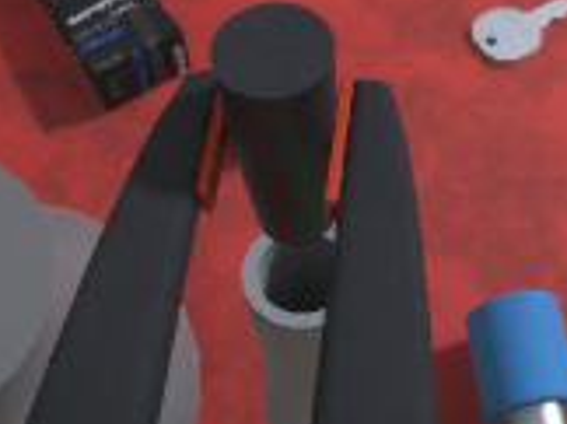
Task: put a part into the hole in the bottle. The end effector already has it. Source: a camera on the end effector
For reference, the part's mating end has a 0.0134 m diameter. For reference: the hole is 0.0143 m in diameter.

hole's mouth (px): [302, 271]
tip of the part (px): [296, 211]
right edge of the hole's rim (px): [347, 265]
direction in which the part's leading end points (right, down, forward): [0.03, 0.53, 0.84]
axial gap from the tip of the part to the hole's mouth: 16.0 mm
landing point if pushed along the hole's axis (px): [303, 263]

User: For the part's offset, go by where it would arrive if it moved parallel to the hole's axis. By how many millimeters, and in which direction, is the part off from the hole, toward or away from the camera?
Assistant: 1.5 mm away from the camera

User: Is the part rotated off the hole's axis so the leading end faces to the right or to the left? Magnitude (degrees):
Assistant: 1 degree right

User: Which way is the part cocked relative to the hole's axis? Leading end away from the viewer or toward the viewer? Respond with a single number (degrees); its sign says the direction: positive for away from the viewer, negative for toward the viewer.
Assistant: -1
